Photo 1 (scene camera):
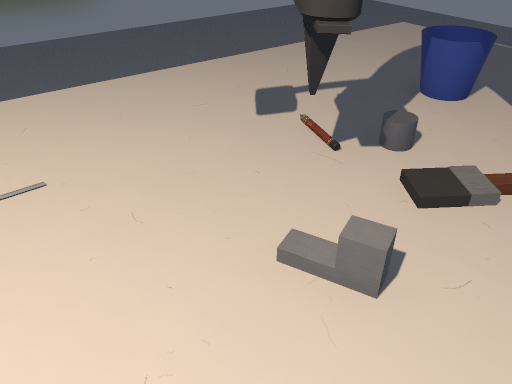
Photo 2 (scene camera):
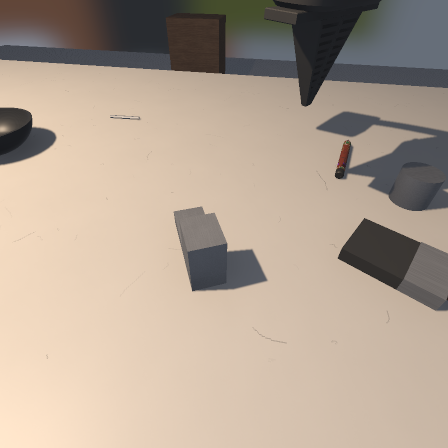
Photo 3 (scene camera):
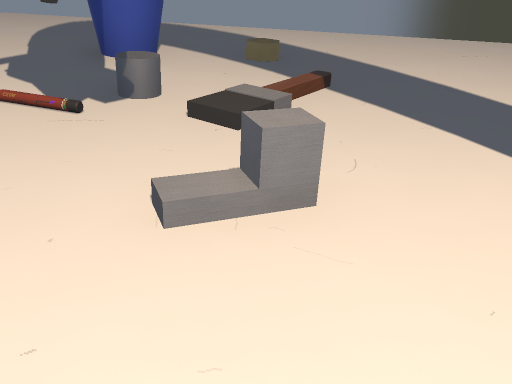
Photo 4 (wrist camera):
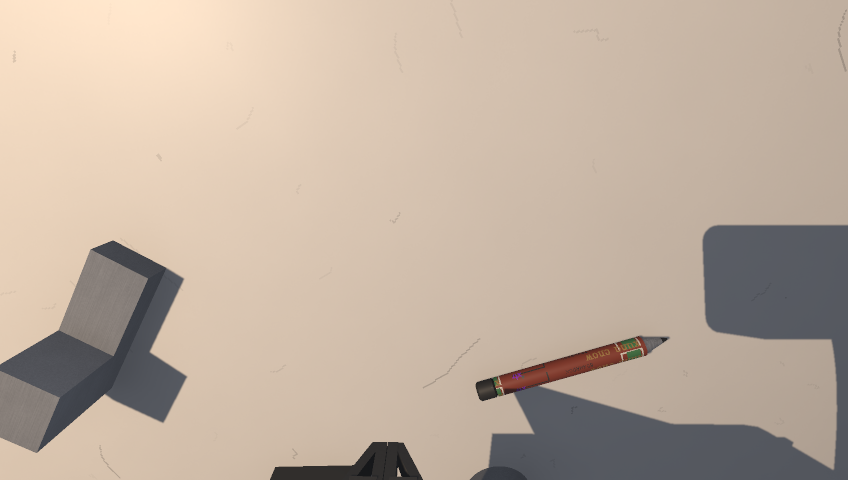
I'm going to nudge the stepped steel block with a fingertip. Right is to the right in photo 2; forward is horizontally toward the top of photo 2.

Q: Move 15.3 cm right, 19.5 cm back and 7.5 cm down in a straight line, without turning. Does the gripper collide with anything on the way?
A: Yes
